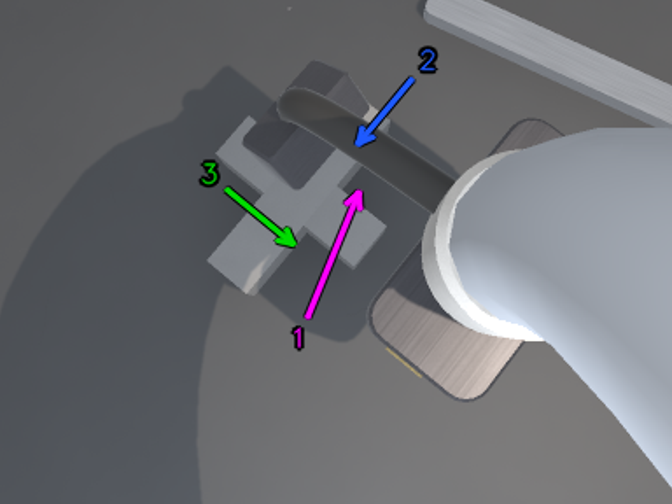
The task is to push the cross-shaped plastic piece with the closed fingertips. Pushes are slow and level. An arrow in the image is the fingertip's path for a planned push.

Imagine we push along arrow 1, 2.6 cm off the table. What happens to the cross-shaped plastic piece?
It slides, and turns counterclockwise by about 35° (seen from above).
